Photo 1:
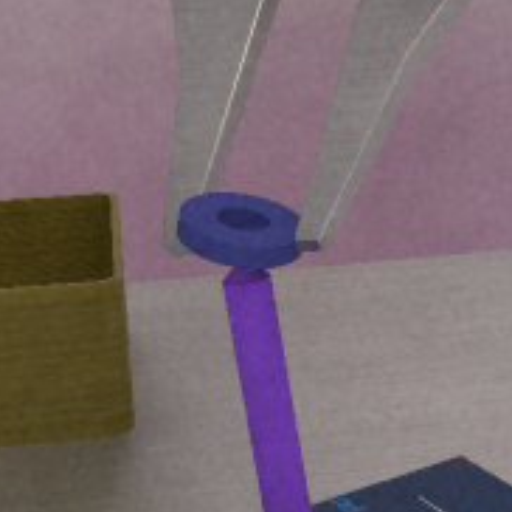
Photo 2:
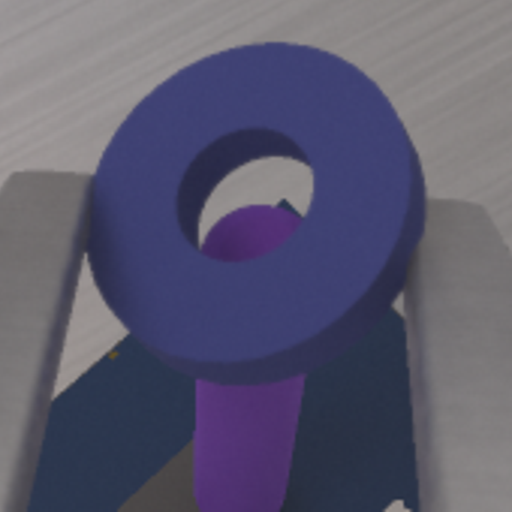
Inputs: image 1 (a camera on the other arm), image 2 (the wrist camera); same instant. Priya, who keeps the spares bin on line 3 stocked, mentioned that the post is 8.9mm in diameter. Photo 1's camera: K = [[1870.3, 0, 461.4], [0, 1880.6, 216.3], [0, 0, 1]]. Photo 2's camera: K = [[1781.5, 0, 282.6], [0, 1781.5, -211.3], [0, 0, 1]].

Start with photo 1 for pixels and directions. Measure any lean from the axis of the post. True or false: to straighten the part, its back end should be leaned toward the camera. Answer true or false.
false

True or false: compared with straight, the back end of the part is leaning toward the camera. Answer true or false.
true

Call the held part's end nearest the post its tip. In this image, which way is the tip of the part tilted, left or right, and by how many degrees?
Left, 18 degrees
